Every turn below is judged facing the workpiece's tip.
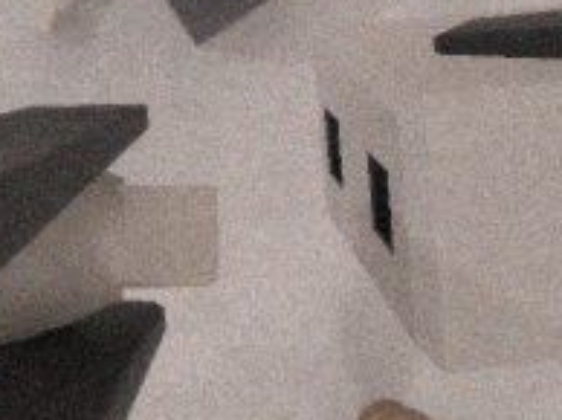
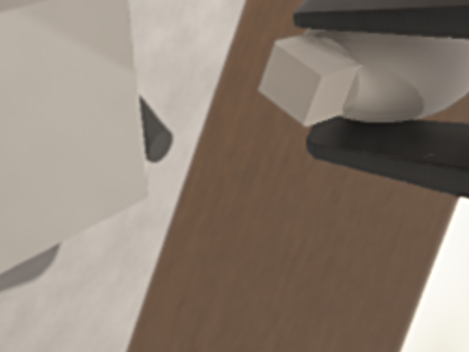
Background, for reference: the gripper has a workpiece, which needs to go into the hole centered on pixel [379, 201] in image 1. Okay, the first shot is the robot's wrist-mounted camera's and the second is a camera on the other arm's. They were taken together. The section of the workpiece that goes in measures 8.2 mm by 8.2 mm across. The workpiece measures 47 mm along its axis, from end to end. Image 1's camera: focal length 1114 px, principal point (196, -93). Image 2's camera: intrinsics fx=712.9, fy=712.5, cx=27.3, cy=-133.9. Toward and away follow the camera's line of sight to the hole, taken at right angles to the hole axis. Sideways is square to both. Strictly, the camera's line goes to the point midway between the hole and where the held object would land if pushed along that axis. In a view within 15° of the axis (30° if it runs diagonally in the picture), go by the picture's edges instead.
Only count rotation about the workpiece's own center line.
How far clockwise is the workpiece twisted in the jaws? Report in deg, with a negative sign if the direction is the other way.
24
